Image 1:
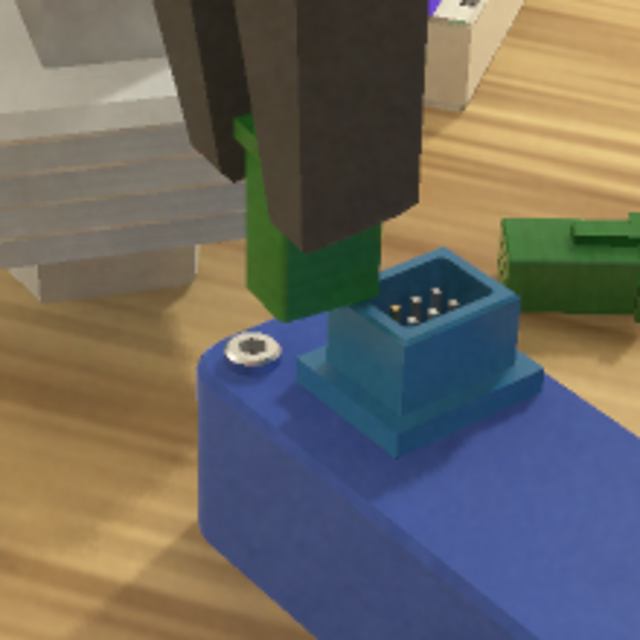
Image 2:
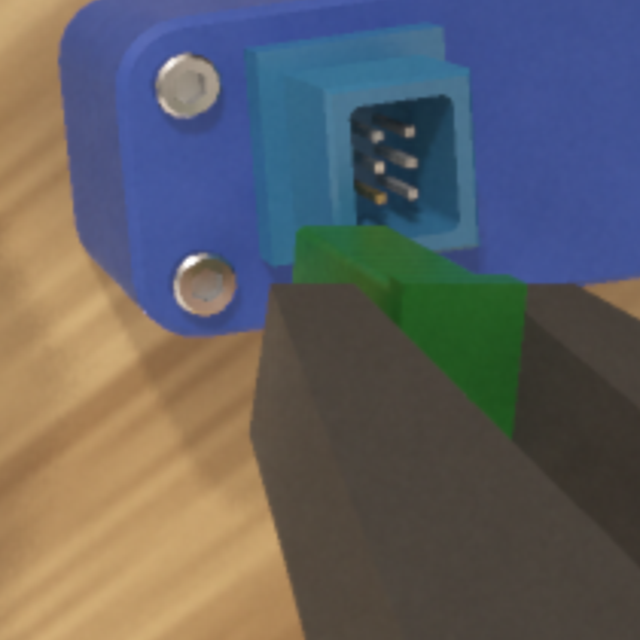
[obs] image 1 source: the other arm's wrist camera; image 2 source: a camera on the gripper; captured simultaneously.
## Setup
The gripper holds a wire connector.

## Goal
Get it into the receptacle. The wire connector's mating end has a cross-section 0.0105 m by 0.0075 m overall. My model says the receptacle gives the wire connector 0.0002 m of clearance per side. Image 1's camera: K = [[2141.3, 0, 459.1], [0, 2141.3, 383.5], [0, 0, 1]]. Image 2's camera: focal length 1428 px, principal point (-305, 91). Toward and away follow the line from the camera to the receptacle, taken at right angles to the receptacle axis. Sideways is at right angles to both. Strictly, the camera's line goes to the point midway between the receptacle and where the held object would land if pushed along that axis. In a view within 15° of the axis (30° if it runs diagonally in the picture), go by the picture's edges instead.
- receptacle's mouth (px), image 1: (425, 291)
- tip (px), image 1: (312, 292)
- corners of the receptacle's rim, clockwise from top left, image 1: (353, 291), (442, 255), (497, 292), (407, 329)
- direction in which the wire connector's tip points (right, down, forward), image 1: [-0.06, 0.82, 0.57]
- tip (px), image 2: (338, 290)
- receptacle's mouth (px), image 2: (405, 169)
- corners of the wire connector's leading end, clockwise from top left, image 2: (294, 224), (392, 224), (381, 355), (285, 355)
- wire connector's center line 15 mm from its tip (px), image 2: (437, 358)
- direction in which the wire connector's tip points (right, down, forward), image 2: [0.00, -0.17, 0.99]
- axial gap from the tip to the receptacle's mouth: 0 mm
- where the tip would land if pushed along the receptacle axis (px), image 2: (337, 289)
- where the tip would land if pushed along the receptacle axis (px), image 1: (312, 293)
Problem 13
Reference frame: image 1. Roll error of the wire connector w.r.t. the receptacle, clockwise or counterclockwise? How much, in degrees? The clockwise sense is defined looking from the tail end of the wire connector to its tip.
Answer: clockwise, 8°
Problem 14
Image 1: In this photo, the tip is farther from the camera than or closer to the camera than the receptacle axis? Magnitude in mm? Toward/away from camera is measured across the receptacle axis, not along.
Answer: closer, 1 mm
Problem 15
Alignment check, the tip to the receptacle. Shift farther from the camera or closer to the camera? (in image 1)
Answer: farther
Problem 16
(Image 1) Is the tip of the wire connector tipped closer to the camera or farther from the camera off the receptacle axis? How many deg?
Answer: 0°
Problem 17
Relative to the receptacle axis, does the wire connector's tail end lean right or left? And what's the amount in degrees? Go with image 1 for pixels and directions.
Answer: 0°
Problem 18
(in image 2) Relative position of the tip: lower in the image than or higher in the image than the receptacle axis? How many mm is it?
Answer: lower, 11 mm
